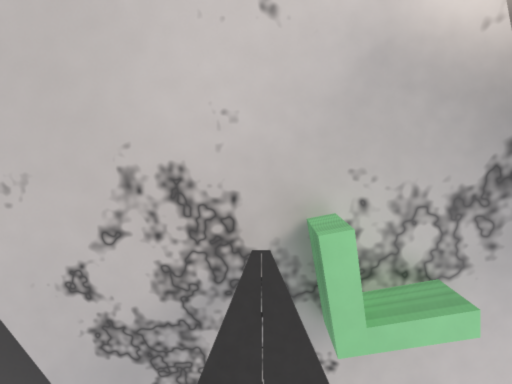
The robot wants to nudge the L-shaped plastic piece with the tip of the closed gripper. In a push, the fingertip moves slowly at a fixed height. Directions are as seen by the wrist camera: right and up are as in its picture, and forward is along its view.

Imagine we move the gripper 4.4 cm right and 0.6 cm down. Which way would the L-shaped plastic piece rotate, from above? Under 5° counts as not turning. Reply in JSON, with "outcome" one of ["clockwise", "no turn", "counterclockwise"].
{"outcome": "clockwise"}
